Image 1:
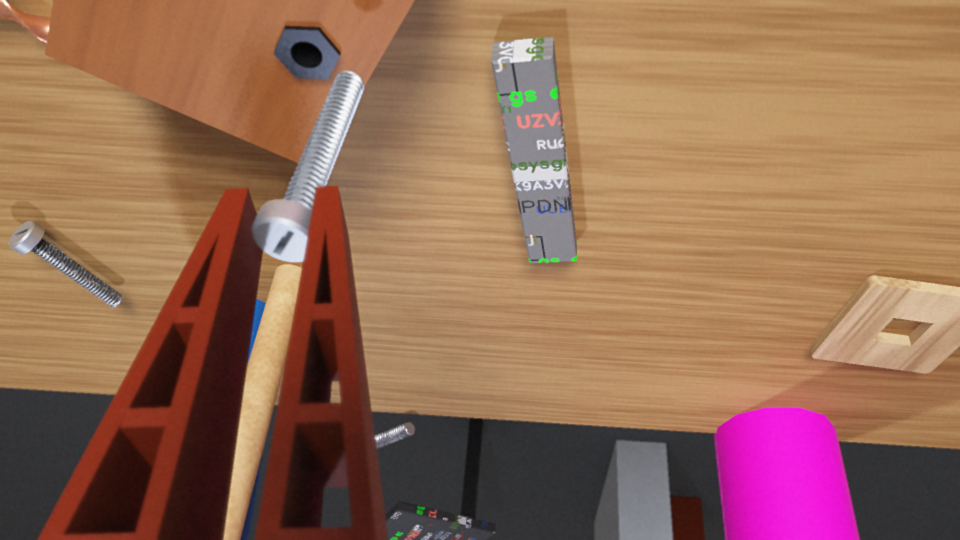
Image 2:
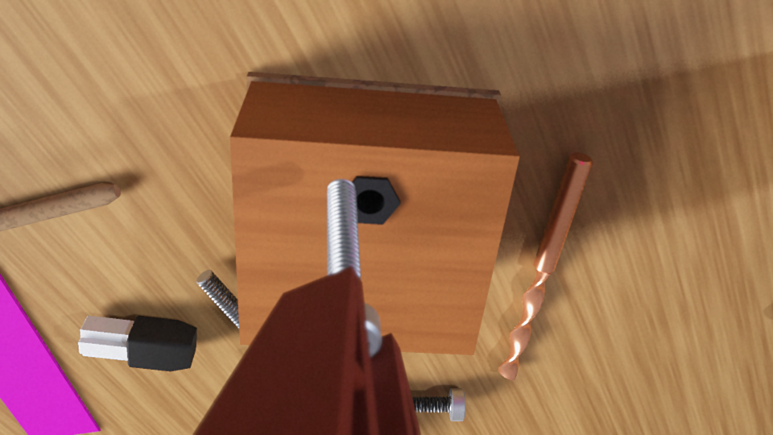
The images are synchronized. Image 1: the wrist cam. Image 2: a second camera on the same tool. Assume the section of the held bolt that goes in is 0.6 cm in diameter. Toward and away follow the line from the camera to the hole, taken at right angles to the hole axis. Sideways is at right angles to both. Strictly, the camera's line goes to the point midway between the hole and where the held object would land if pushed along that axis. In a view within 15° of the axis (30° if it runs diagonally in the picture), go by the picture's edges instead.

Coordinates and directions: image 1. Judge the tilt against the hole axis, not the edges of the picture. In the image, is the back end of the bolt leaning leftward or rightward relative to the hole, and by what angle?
Leftward, 5°

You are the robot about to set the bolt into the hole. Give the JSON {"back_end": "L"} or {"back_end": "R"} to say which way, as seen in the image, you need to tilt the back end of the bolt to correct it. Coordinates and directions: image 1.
{"back_end": "R"}

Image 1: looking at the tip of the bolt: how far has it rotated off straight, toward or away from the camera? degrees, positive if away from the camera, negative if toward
-2°

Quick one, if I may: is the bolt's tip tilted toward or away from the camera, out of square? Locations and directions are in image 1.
Toward

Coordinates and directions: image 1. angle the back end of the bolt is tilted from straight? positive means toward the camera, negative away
-2°

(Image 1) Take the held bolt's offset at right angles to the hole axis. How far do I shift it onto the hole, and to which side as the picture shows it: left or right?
9.8 mm to the left

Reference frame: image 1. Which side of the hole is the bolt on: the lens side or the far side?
the lens side

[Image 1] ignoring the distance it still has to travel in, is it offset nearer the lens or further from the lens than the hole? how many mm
nearer the lens, 5.4 mm
